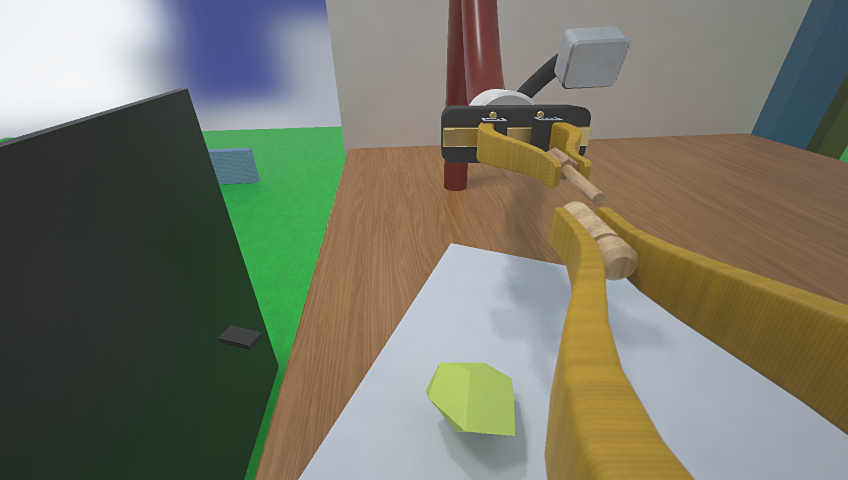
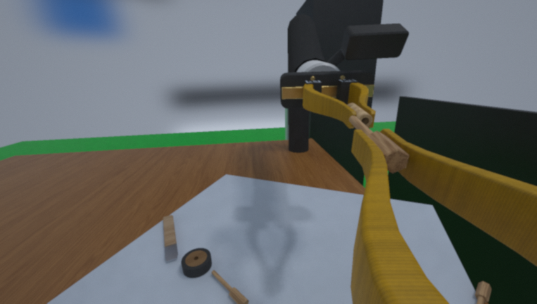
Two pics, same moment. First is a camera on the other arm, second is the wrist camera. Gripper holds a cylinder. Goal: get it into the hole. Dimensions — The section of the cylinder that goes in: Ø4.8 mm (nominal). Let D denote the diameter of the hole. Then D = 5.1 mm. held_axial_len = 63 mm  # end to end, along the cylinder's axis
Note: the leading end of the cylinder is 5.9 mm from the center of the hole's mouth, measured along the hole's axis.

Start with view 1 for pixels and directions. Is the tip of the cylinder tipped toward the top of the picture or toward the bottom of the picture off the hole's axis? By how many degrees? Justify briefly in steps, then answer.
Tip at (599, 199)
30 mm back along its center line: (573, 175)
If it were straight, that would be at (571, 177)
The difference has a component of 1.2 px toward the top of the picture
At about 2.37 px/mm, that's 1.2 / 2.37 = 0.5 mm
Its tail end leans asin(0.5 / 30) = 1° that way, so its tip points toward the bottom of the picture
Final answer: 1° down
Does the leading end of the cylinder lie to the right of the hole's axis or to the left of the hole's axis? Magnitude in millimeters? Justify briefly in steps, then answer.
Tip at (599, 199), hole at (573, 214)
Gap along the axis ≈ 5.9 mm
Pushed straight in, it lands at (606, 205)
Its miss has a component of 31.3 px to the right
Scale that way ≈ 3.06 px/mm
Offset = 31.3 / 3.06 = 10.2 mm
Final answer: 10.2 mm right
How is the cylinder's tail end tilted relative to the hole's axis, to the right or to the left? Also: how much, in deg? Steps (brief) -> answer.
Tip at (599, 199)
30 mm back along its center line: (573, 175)
If it were straight, that would be at (571, 177)
The difference has a component of 1.7 px to the right
At about 2.42 px/mm, that's 1.7 / 2.42 = 0.7 mm
Its tail end leans asin(0.7 / 30) = 1° that way, so its tip points to the left
Final answer: 1° right
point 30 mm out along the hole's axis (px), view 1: (549, 188)
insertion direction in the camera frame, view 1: [-0.05, 0.42, -0.90]
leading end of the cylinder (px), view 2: (352, 119)
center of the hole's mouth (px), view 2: (365, 121)
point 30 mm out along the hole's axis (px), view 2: (383, 136)
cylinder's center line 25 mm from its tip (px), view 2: (365, 131)
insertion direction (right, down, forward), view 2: [0.05, -0.41, 0.91]
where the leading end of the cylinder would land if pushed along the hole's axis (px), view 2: (350, 116)
